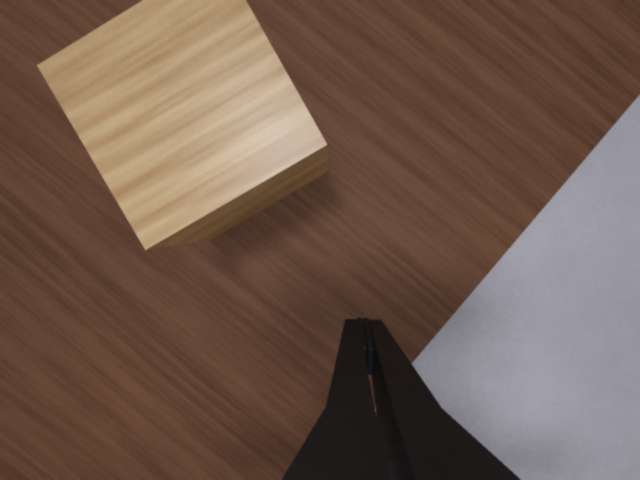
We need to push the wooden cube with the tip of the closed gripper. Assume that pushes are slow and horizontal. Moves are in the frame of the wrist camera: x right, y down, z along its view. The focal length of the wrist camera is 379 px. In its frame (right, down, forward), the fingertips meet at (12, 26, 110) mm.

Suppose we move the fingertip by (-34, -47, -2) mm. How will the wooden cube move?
It slides along with almost no turn.

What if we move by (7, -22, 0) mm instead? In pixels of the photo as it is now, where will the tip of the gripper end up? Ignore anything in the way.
(384, 252)

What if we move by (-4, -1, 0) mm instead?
(347, 326)

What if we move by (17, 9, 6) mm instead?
(414, 354)

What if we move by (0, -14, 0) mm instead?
(362, 279)

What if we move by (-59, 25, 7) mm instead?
(167, 406)
